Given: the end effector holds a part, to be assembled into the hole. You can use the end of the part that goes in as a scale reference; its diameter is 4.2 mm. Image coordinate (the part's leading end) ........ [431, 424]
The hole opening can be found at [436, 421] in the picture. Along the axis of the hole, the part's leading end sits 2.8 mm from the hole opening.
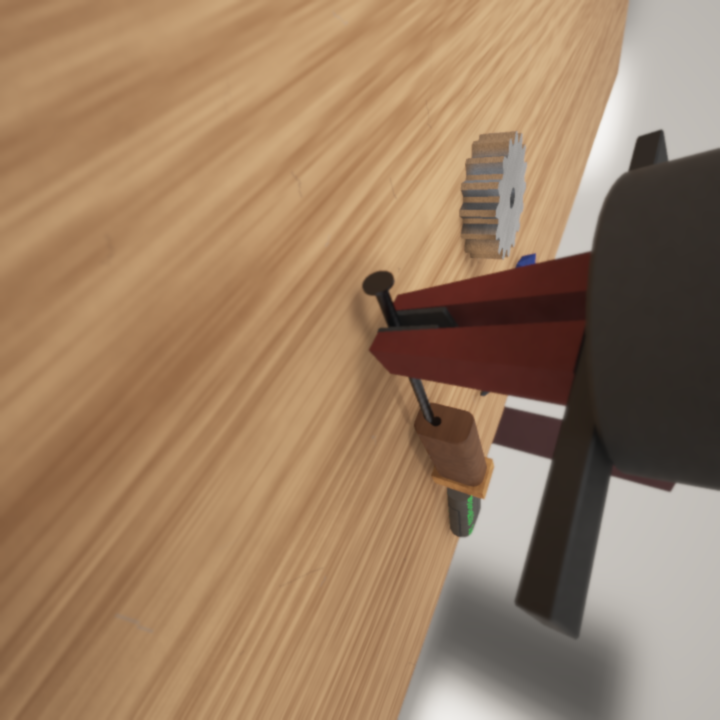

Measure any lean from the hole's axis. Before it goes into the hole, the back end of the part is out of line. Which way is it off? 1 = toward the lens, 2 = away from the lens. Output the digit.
2
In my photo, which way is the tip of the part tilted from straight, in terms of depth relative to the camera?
Toward the camera
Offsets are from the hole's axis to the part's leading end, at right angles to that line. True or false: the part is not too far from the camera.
True
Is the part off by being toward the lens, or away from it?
Toward the lens, 1.9 mm.
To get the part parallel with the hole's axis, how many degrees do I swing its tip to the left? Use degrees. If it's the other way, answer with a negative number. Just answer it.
-2
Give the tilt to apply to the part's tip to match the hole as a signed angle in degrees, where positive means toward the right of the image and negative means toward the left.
+2°
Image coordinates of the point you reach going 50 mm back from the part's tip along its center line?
[403, 348]
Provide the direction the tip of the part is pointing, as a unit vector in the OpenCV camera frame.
[0.31, 0.61, 0.73]
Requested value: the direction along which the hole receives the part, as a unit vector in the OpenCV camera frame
[0.33, 0.55, 0.77]
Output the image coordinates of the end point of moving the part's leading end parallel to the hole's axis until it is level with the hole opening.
[433, 426]
